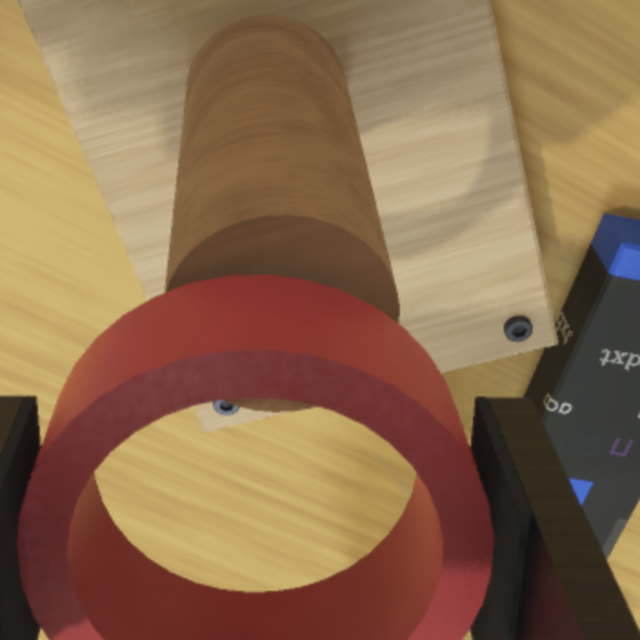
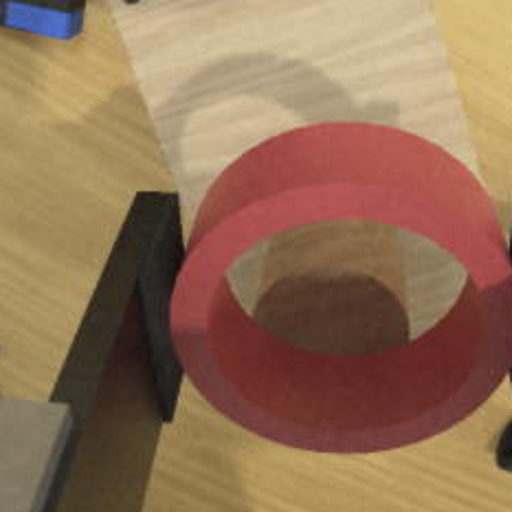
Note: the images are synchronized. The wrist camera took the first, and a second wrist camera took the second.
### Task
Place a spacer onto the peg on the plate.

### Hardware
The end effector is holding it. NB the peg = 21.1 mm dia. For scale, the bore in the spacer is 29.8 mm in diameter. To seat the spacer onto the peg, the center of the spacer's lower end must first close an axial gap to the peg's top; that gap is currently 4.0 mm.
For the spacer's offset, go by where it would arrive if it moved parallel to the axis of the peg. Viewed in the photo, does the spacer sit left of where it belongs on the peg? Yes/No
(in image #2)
No
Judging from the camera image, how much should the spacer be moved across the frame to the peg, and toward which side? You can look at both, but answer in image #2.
1.6 mm toward the left
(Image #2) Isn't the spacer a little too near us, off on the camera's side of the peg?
Yes
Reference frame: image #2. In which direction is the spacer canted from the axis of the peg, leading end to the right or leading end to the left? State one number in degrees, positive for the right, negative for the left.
-1.5
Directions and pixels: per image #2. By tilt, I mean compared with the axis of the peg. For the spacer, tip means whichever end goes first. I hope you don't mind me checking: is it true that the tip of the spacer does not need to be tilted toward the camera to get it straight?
Yes
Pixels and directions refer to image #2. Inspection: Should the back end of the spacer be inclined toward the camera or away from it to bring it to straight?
The back end should be inclined 8.1° toward the camera.
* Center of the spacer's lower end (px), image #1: [255, 461]
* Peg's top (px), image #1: [281, 319]
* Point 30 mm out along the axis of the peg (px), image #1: [298, 583]
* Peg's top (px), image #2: [329, 336]
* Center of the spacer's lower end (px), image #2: [346, 262]
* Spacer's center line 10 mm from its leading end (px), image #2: [346, 314]
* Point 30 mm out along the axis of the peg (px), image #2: [318, 490]
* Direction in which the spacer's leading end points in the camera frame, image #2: [0.00, -0.38, 0.92]
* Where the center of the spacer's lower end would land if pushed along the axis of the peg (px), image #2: [347, 248]
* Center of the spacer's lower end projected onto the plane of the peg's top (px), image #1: [254, 433]
